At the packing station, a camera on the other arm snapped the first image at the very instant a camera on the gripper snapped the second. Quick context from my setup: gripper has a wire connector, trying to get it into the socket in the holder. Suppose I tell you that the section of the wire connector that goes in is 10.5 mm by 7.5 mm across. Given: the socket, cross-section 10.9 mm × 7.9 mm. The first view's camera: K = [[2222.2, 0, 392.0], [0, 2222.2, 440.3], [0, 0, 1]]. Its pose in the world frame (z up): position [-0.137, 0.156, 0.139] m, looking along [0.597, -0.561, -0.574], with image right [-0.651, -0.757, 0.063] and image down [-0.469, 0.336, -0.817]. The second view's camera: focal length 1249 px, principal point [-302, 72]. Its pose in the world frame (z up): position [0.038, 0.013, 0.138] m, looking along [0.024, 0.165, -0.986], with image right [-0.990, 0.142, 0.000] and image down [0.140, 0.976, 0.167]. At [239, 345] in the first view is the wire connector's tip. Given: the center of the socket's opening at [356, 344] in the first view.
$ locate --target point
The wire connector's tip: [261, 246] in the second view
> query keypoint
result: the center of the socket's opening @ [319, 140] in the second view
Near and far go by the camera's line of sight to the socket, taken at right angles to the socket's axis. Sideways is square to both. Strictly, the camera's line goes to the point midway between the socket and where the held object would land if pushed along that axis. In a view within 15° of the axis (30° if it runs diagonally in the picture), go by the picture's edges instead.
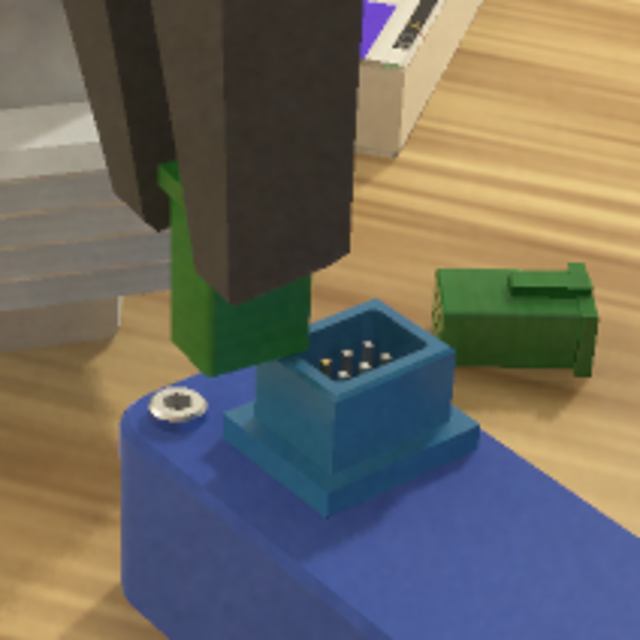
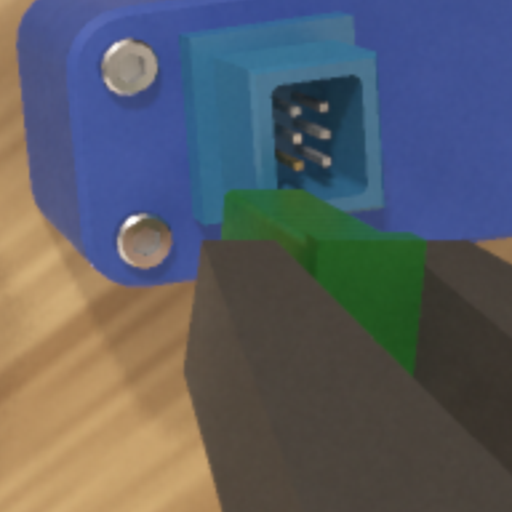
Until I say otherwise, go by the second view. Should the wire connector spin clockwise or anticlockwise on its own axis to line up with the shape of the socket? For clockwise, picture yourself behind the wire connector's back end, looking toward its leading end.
Anticlockwise
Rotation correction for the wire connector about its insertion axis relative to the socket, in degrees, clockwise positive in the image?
-8.2
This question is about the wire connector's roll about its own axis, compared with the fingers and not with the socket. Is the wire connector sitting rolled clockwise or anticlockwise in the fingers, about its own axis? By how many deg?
0.0 degrees
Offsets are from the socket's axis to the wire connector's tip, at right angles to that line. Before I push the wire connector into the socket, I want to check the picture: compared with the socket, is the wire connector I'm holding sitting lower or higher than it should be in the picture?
lower
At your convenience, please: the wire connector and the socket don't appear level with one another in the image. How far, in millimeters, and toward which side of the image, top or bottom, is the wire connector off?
Toward the bottom, 11 mm
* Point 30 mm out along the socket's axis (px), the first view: [376, 36]
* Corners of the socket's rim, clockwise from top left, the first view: [281, 344], [374, 307], [431, 345], [338, 384]
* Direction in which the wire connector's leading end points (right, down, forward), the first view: [-0.06, 0.82, 0.57]
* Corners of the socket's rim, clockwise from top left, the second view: [270, 86], [361, 73], [368, 194], [278, 206]
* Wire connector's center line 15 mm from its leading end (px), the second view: [348, 305]
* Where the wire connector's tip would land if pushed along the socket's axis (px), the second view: [260, 245]
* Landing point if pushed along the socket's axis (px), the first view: [239, 347]
